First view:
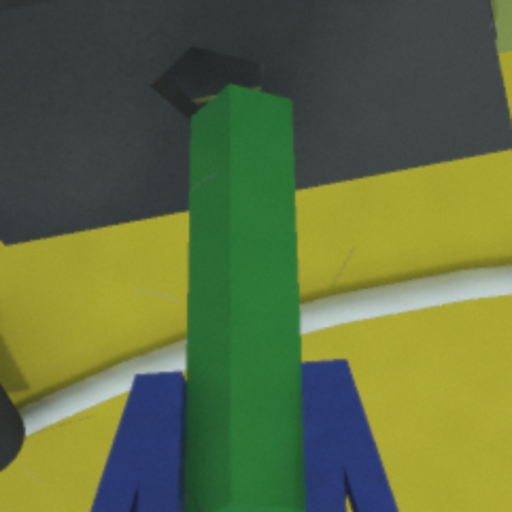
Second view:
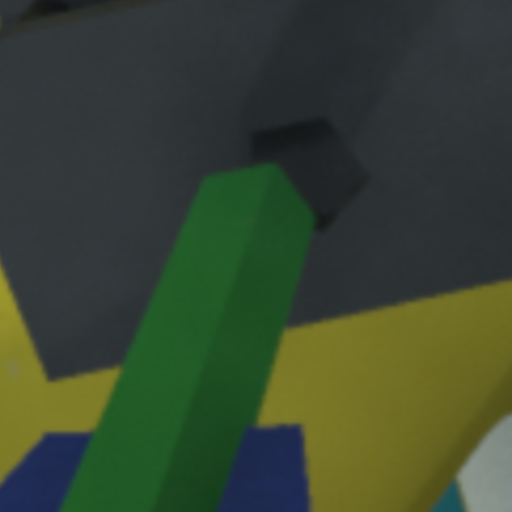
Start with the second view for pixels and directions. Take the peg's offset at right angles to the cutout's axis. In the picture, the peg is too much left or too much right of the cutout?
Too much left
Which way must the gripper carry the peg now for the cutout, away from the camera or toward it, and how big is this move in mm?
Toward the camera, 2 mm.
